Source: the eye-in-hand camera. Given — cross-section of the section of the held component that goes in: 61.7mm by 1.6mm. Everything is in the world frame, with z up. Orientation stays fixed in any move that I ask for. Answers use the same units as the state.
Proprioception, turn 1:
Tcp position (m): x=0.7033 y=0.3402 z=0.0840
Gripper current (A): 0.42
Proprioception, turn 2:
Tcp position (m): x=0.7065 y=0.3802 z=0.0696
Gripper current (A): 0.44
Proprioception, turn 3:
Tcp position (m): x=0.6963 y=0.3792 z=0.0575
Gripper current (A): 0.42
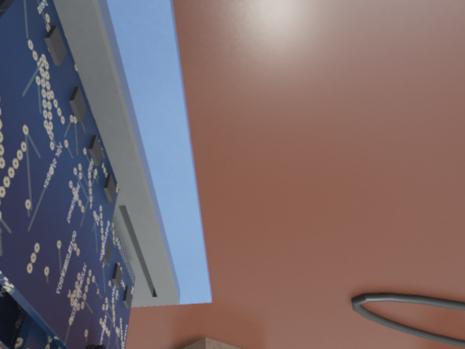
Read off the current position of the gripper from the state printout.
x=0.6963 y=0.3792 z=0.0575
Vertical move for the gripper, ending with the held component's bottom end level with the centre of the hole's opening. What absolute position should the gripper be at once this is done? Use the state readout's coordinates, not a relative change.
x=0.6963 y=0.3792 z=0.0515
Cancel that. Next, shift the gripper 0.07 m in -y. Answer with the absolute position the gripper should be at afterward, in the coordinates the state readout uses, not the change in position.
x=0.6963 y=0.3092 z=0.0575
